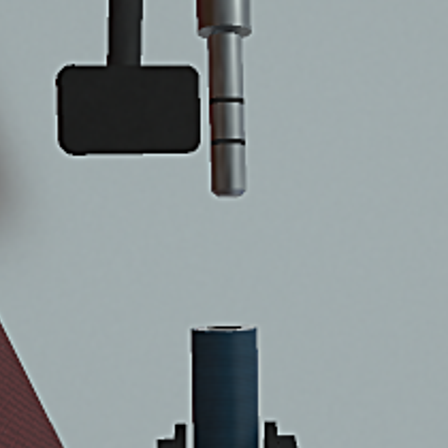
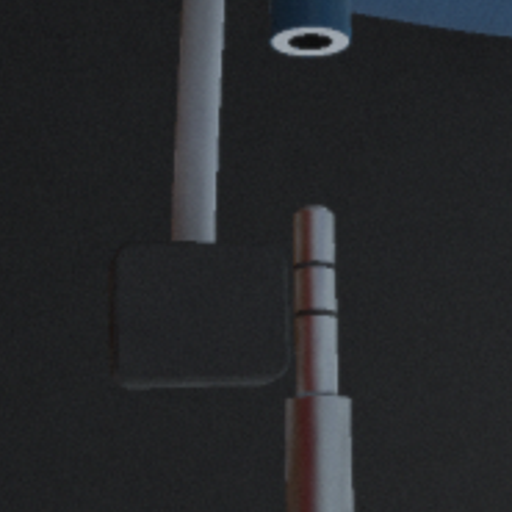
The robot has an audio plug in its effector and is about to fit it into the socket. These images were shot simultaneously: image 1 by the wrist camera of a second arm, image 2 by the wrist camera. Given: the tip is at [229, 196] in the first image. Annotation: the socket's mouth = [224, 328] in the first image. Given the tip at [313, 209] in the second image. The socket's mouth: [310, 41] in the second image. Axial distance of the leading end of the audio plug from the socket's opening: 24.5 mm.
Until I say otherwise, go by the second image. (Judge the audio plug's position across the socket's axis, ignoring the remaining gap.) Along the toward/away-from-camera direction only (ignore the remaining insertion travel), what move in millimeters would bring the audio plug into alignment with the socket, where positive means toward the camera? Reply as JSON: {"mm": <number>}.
{"mm": 7.8}
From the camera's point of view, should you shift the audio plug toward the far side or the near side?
The near side
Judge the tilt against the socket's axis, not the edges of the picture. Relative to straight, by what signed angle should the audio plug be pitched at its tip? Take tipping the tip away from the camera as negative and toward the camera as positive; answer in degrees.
+3°
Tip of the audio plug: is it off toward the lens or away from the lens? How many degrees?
Away from the lens, 3°
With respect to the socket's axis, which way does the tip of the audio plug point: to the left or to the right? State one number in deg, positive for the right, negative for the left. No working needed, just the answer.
0
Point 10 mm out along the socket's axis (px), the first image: [223, 275]
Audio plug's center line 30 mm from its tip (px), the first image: [224, 32]
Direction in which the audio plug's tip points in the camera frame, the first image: [0.03, 1.00, -0.07]
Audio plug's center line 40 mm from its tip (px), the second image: [318, 466]
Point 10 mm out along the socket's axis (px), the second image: [311, 104]
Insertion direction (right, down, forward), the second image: [-0.03, -0.99, 0.14]
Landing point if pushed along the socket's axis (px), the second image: [309, 59]
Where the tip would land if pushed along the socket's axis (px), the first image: [231, 332]
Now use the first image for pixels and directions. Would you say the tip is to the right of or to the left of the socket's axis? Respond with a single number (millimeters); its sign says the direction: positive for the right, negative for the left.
1.3
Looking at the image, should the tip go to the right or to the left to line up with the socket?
Left
